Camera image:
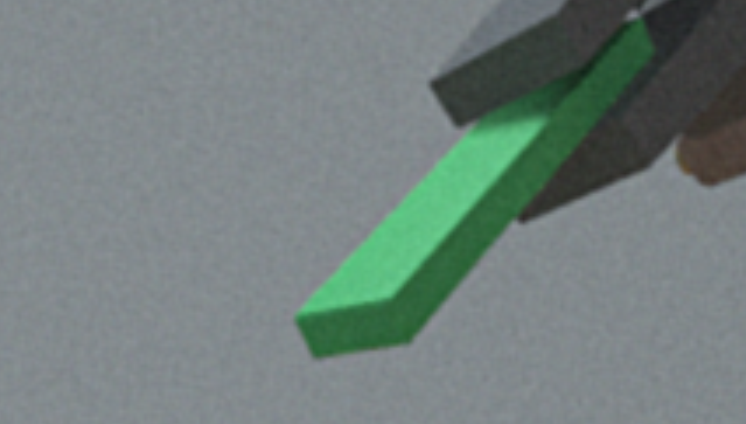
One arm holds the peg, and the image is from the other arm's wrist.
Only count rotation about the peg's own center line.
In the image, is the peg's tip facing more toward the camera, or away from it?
Toward
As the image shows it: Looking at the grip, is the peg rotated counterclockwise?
No
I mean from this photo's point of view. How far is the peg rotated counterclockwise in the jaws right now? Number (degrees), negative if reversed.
-11.4
